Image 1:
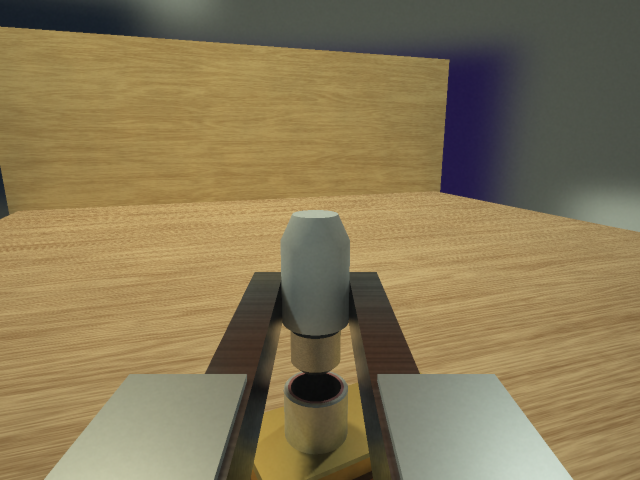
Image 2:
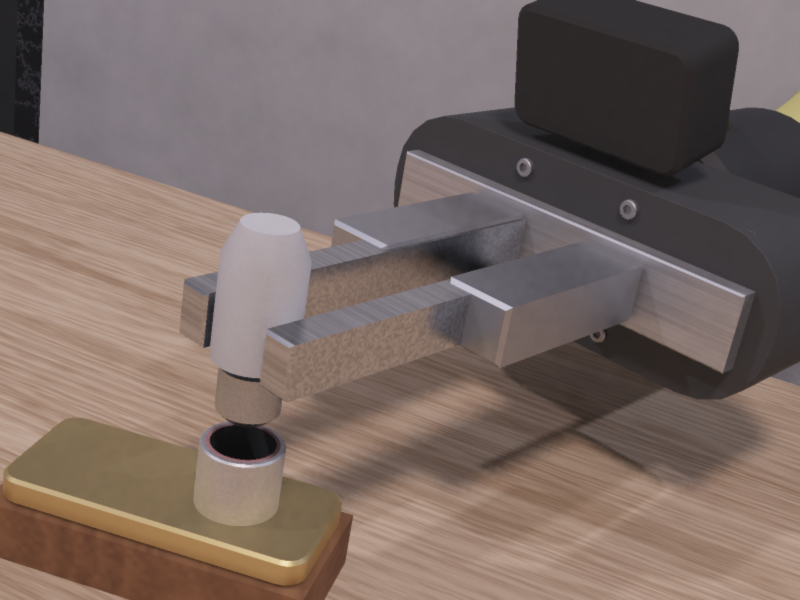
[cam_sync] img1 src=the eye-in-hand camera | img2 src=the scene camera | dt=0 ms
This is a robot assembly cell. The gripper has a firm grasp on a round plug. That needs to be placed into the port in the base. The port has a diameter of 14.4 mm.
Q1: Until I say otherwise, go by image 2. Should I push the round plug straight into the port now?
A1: Yes. It's lined up and straight, so push it straight in.
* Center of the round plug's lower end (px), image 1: [315, 365]
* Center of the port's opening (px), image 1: [315, 386]
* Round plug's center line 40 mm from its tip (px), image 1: [315, 227]
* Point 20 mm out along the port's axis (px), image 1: [315, 321]
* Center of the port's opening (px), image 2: [243, 442]
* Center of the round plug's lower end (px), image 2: [246, 415]
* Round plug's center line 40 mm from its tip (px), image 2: [268, 240]
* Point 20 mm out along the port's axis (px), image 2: [253, 359]
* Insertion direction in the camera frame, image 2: [-0.16, 0.91, 0.39]
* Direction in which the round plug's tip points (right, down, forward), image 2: [-0.16, 0.91, 0.39]
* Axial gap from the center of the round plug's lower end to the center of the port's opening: 6.6 mm
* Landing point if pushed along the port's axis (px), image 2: [243, 442]
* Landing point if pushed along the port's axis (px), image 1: [315, 386]
